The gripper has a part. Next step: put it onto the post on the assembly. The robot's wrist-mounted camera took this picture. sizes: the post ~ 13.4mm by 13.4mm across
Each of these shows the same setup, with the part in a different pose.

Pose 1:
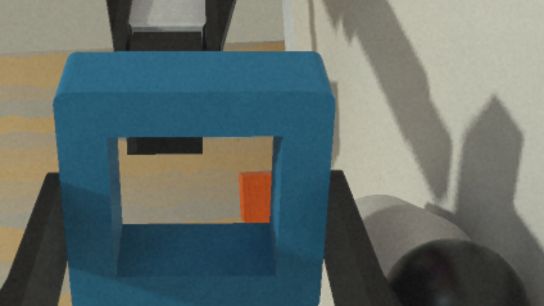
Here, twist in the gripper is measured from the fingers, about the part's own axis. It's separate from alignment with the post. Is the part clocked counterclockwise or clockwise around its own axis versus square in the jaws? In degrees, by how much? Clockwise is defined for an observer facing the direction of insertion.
0°
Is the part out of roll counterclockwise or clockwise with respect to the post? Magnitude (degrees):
0°
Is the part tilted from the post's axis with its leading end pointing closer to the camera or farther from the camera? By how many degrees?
0°
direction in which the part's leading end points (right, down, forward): [-0.02, -0.47, 0.88]
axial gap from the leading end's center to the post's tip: 11 mm

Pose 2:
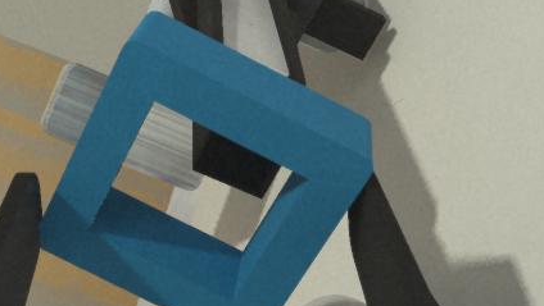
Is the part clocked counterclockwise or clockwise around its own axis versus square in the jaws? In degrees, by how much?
26° clockwise
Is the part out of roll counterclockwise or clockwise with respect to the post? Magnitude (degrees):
0°
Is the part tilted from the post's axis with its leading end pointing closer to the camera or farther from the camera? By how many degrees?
1° farther
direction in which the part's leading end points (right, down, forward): [0.14, -0.40, 0.90]
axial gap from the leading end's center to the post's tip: 4 mm

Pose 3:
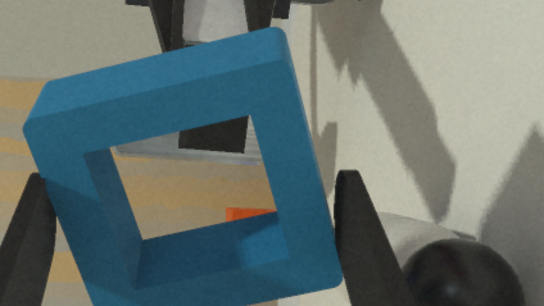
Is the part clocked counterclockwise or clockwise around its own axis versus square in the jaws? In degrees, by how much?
15° counterclockwise
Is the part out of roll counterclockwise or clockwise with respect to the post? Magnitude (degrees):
21° counterclockwise
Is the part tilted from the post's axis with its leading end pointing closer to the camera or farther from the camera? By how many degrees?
1° closer
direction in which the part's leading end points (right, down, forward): [0.02, -0.42, 0.91]
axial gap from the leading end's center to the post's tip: 30 mm
